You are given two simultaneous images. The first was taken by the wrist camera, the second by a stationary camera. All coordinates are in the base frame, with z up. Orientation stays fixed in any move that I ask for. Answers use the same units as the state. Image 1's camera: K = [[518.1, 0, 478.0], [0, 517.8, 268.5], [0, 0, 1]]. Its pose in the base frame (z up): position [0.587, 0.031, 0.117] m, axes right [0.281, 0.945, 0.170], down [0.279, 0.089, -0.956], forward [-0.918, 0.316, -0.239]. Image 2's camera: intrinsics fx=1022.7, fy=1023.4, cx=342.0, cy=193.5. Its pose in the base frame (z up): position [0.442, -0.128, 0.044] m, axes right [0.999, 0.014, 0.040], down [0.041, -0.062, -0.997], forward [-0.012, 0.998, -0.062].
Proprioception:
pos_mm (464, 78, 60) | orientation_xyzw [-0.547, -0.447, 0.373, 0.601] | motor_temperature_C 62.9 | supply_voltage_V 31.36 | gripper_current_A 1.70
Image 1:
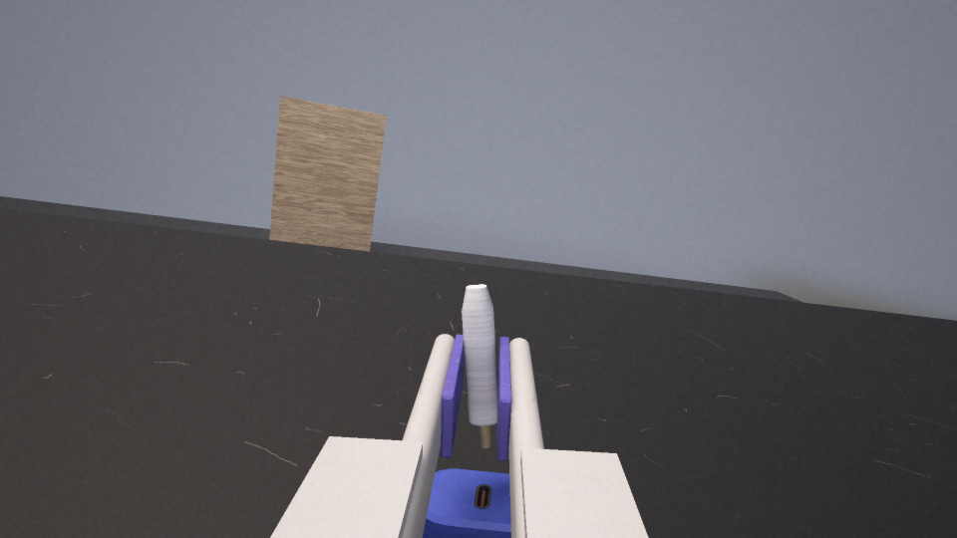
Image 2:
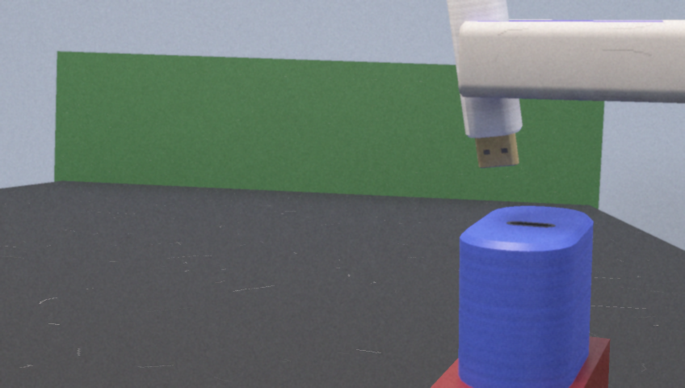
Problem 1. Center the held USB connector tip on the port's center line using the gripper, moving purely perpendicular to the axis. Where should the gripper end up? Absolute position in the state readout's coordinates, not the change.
(470, 76, 60)
